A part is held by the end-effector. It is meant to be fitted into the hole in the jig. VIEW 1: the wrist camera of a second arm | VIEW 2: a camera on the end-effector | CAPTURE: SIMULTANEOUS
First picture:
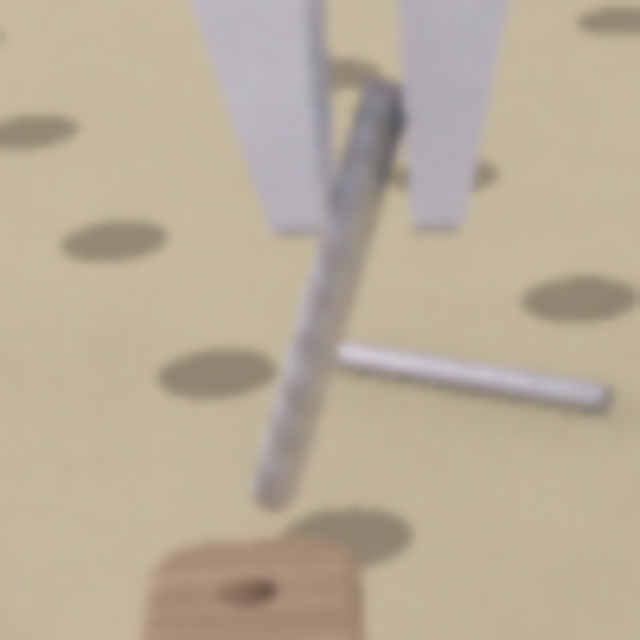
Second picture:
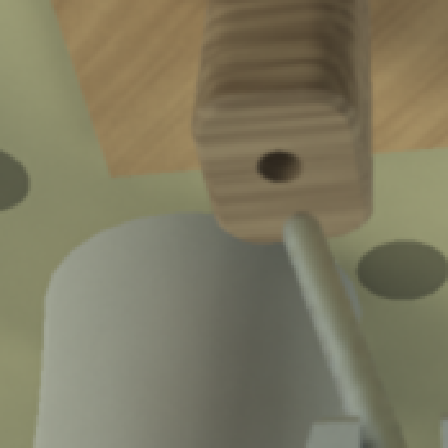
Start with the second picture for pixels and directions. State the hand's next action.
Tilt the part's tail end 18° to the left, pivoting on its tip. Move the part 2 mm to the left and 1 mm away from the viewer. Then slide it straight in.

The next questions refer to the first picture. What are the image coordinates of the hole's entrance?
[248, 592]

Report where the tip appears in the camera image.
[268, 507]

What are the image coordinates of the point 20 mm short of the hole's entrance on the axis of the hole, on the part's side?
[230, 382]

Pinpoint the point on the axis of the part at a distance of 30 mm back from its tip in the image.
[359, 192]

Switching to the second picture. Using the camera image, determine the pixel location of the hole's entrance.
[279, 167]

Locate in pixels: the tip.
[296, 217]

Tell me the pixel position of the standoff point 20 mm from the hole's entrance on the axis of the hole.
[270, 320]

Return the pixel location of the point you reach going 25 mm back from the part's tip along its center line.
[372, 420]

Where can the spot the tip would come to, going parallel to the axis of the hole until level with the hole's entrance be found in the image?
[299, 162]

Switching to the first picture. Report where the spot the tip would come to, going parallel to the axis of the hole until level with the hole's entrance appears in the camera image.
[275, 588]
